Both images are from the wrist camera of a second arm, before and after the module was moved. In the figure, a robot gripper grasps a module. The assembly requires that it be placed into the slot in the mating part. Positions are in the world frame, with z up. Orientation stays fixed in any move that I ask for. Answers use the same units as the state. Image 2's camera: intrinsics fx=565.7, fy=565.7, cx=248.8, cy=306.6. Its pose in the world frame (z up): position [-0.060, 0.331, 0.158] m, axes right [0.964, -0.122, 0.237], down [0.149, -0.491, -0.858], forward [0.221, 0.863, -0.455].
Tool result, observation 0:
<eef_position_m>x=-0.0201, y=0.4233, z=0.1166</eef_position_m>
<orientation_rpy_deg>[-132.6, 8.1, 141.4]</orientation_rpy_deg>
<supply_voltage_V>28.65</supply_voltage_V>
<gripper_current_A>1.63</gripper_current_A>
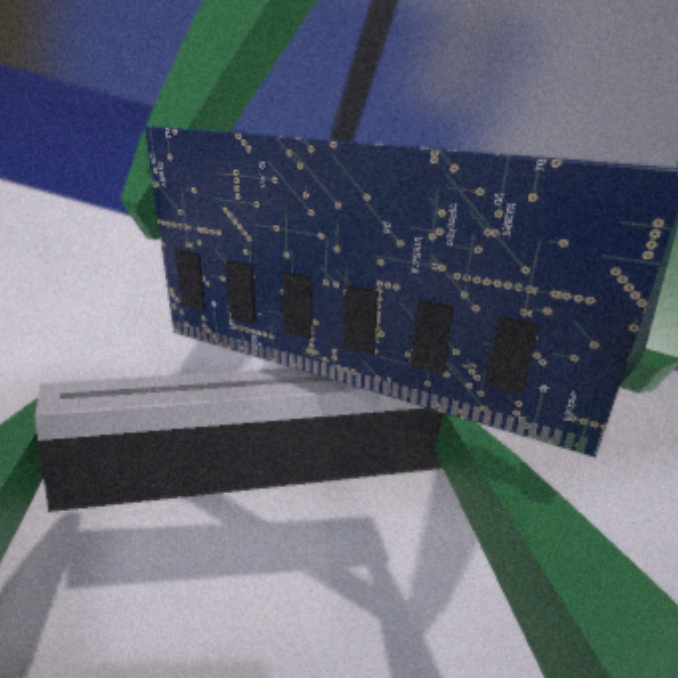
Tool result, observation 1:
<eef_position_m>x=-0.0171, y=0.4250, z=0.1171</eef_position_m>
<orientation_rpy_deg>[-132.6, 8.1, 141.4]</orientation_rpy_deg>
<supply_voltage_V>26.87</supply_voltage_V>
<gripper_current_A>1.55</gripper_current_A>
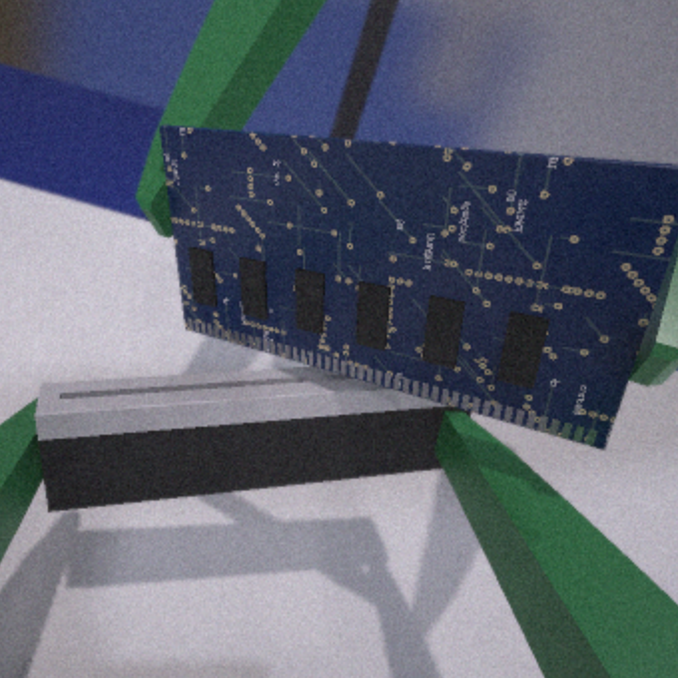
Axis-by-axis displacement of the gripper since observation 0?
x=0.0030, y=0.0017, z=0.0005

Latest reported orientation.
[-132.6, 8.1, 141.4]

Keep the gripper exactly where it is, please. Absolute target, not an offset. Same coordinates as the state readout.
x=-0.0171, y=0.4250, z=0.1171
